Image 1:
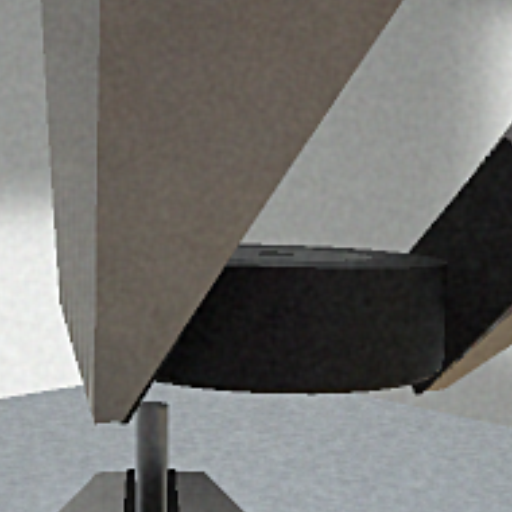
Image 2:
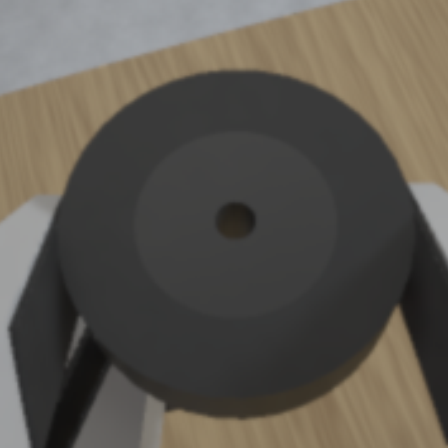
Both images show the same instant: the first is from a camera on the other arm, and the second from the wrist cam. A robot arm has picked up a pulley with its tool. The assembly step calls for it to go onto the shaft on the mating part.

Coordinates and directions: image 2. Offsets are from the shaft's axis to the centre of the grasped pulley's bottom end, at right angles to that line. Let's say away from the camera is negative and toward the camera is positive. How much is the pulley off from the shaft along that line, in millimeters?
+4.8 mm

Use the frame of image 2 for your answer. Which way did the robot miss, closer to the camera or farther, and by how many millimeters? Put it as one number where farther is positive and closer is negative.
-4.8 mm

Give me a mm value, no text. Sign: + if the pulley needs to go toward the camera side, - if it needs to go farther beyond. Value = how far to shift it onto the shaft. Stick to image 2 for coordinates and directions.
-4.8

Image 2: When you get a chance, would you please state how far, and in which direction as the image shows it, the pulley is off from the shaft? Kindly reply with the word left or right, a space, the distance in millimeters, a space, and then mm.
right 16.6 mm

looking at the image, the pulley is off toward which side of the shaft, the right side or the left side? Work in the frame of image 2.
the right side
